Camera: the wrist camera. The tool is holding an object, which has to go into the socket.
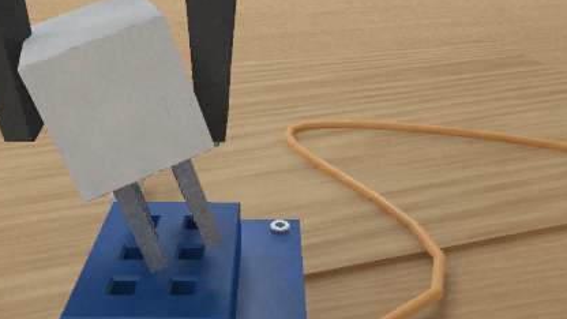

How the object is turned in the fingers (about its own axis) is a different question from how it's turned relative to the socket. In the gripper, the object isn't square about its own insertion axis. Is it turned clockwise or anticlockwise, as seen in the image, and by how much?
anticlockwise, 19°
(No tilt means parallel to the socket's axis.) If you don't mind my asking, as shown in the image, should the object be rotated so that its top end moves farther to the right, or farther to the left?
Its top end should move 17° farther to the right.
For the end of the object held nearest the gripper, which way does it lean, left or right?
left
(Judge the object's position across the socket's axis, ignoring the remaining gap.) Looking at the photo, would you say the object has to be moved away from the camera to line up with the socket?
No
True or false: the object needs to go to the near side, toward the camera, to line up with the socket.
True
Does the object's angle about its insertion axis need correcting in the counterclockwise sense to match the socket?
No.
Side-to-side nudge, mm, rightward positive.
-3 mm
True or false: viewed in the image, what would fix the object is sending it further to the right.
False
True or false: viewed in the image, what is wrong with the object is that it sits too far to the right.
True
